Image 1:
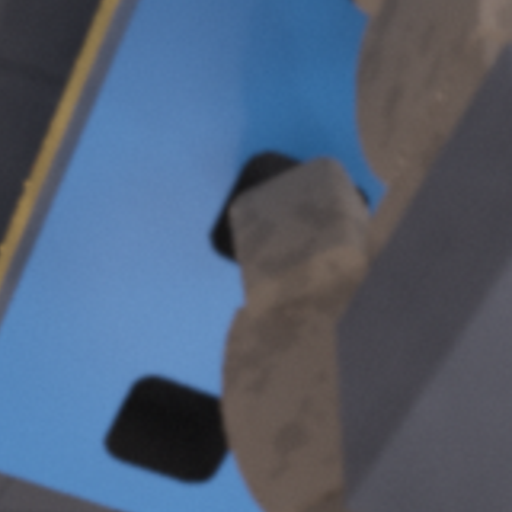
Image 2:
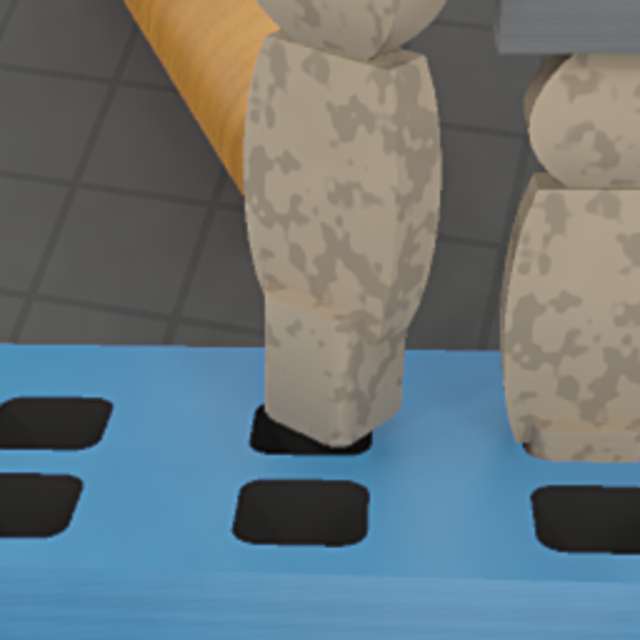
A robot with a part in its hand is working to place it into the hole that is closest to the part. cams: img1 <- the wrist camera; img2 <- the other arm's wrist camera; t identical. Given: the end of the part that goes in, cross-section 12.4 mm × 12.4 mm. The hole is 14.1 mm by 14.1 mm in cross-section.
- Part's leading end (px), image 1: (305, 219)
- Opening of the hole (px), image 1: (289, 222)
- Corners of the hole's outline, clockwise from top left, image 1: (254, 140), (380, 195), (320, 298), (199, 249)
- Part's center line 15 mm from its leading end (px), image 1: (323, 309)
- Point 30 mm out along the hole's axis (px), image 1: (293, 407)
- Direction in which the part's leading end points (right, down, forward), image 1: [-0.16, -0.73, 0.66]
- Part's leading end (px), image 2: (333, 411)
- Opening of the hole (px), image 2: (311, 427)
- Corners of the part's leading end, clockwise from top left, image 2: (261, 413), (326, 374), (405, 408), (340, 451)
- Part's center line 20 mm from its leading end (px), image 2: (337, 250)
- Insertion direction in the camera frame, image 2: [0.02, 0.83, 0.55]
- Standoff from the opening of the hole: 2.4 mm
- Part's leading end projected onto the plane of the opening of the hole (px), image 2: (332, 430)
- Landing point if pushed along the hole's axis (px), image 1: (304, 206)
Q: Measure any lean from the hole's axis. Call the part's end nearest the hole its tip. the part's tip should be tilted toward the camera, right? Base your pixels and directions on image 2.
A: yes
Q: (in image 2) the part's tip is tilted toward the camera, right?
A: no
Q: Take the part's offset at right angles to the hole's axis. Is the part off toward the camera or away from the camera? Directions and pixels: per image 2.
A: toward the camera
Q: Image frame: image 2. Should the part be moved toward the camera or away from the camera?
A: away from the camera
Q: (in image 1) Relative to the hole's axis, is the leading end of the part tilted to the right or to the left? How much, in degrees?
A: 5.6 degrees left
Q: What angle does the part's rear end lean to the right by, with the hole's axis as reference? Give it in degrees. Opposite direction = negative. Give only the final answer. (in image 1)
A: +5.6
